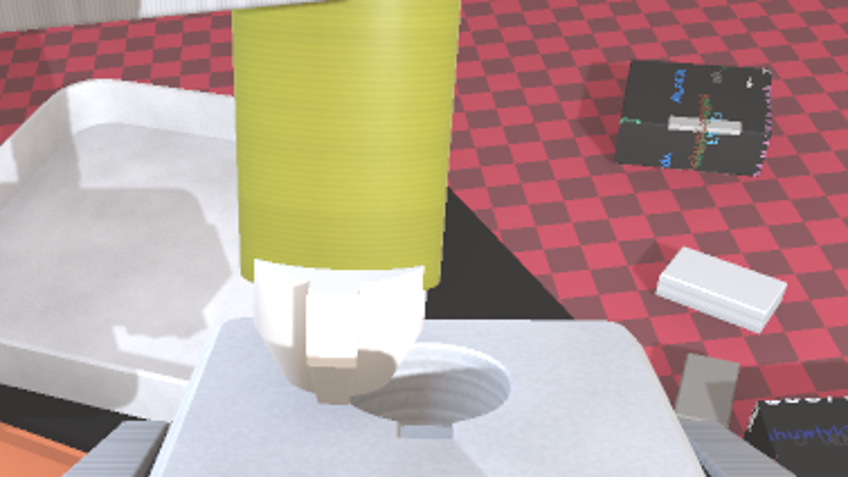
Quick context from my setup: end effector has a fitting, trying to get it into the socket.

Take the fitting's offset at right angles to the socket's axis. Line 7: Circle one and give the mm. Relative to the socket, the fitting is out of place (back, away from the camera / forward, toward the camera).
Back, away from the camera, 1.0 mm

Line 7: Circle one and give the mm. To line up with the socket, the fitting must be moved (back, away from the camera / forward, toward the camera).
Forward, toward the camera, 1.0 mm

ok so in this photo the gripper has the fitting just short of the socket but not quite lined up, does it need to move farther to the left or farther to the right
farther to the right

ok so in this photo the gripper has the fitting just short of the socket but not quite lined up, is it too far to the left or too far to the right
too far to the left

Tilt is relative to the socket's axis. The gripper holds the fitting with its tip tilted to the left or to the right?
The tip is tilted to the left.
